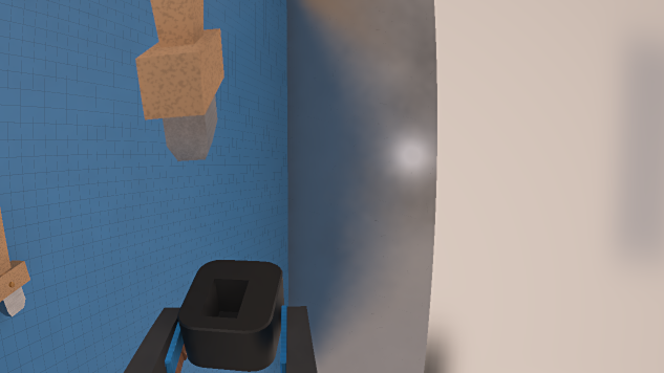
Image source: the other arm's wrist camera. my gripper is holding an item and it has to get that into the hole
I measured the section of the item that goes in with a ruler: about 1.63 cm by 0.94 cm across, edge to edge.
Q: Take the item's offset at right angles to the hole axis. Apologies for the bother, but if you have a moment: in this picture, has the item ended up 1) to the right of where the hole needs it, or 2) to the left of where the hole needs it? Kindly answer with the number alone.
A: 2
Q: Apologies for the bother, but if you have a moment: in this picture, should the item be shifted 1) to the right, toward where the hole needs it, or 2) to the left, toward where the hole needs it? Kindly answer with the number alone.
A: 1
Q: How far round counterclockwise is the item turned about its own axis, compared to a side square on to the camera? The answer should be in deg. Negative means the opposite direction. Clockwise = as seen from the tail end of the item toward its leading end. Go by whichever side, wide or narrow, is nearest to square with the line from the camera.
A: -12
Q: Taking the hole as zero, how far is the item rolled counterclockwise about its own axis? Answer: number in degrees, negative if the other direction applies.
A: 7
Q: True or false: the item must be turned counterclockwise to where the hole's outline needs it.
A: False
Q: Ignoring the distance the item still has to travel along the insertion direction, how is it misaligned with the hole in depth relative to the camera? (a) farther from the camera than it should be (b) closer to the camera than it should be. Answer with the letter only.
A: b
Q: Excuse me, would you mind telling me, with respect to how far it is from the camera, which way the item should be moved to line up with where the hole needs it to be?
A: Farther from the camera
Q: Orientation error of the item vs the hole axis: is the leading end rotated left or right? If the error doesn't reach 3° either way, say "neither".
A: neither
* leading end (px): (195, 150)
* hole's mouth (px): (225, 297)
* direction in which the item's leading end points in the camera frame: [0.03, 0.76, 0.65]
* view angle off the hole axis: 52°
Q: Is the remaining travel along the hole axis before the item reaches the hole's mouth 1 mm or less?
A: no
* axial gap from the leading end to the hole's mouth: 52 mm
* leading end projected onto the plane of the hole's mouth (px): (220, 313)
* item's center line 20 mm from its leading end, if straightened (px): (185, 71)
